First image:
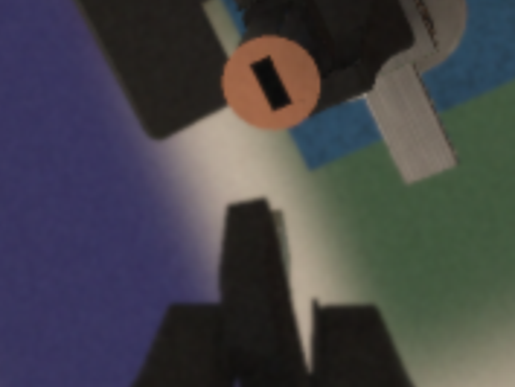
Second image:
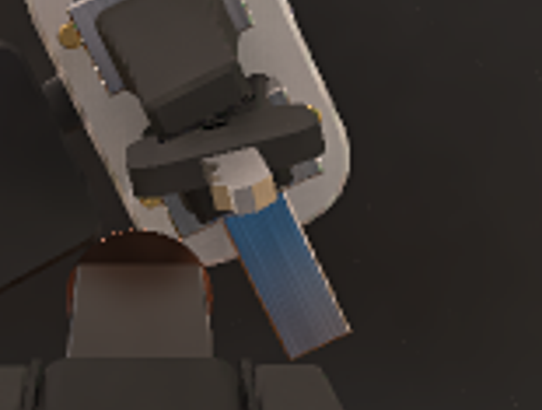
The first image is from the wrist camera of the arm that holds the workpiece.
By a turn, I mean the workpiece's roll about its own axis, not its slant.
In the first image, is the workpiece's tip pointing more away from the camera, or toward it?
away
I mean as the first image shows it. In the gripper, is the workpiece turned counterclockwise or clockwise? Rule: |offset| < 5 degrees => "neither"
counterclockwise
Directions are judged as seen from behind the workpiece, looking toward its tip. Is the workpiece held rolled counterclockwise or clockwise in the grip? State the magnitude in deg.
counterclockwise, 13 degrees
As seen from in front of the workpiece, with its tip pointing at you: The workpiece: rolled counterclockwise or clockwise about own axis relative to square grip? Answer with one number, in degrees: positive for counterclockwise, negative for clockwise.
-13
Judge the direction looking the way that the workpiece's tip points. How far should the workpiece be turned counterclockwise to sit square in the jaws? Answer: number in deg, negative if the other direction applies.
-13
